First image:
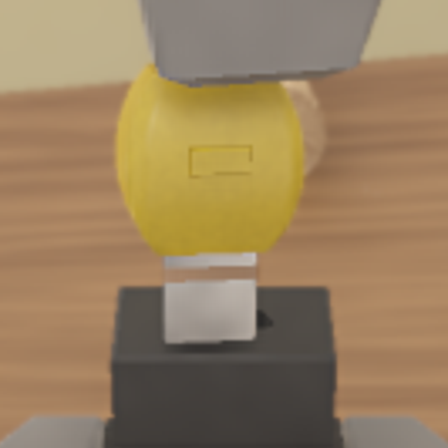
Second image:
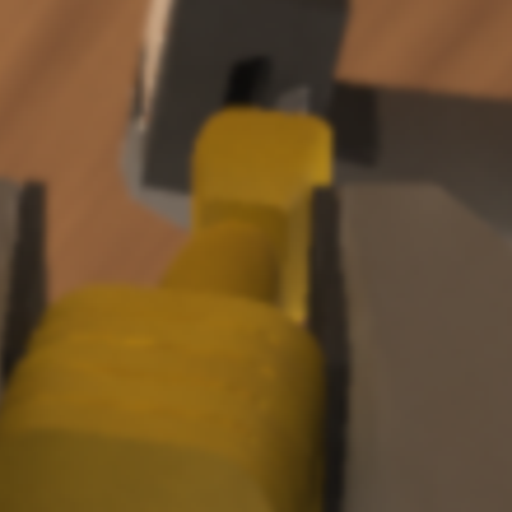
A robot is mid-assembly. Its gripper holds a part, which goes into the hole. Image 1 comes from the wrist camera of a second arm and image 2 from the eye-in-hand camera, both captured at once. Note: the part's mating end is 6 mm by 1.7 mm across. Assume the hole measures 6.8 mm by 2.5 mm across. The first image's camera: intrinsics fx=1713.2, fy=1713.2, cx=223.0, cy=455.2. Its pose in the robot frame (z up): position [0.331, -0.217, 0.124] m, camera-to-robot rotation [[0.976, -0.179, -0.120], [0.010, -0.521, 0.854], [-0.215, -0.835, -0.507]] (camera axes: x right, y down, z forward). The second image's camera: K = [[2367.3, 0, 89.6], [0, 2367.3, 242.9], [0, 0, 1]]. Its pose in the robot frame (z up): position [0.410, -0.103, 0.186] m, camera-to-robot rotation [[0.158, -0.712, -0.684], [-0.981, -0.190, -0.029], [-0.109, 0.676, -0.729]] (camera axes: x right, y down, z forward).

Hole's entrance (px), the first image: (223, 318)
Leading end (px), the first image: (207, 337)
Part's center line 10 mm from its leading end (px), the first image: (208, 184)
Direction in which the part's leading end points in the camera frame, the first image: [-0.01, 0.93, 0.37]
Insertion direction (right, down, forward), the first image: [0.00, 0.84, 0.55]
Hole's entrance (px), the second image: (243, 102)
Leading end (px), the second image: (293, 128)
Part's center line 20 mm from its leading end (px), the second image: (233, 285)
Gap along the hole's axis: 0.4 mm
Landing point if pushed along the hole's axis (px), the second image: (292, 125)
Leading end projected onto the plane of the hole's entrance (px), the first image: (208, 343)
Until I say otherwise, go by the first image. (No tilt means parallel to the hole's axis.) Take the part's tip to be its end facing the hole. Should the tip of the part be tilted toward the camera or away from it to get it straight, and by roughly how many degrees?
Away from the camera, 11°
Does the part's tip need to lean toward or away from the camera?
It needs to lean away from the camera.
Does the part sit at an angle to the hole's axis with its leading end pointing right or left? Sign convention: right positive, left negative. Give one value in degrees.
-1
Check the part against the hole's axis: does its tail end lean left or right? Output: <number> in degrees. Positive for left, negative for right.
-1
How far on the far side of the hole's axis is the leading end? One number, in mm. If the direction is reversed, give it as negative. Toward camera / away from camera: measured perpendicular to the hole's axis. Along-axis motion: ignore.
-3.3
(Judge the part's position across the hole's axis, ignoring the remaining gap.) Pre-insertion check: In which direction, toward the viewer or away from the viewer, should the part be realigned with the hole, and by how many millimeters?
Away from the viewer, 3.3 mm
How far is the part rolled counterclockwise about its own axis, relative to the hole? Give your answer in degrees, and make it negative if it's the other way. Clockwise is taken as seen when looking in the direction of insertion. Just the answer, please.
10
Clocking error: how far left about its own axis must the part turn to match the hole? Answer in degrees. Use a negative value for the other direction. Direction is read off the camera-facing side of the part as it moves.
10
